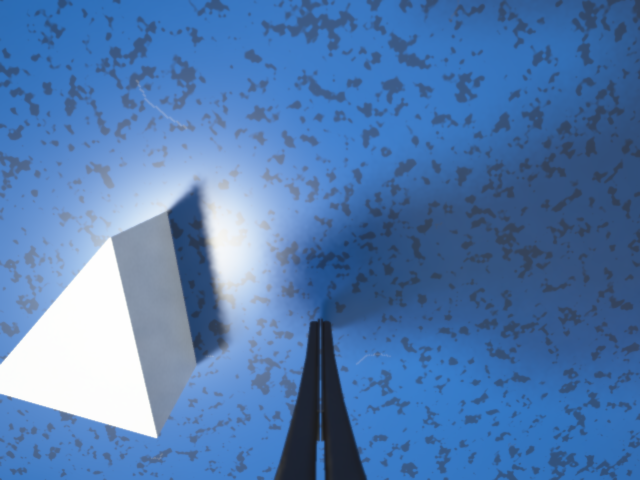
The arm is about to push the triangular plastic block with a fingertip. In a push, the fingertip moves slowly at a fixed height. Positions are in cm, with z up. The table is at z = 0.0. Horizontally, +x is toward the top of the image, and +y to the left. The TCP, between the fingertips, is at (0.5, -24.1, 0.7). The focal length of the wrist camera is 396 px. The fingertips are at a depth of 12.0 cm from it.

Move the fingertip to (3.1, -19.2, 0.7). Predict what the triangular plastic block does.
It slides, and turns counterclockwise by about 25° (seen from above).

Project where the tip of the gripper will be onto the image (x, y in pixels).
(149, 251)
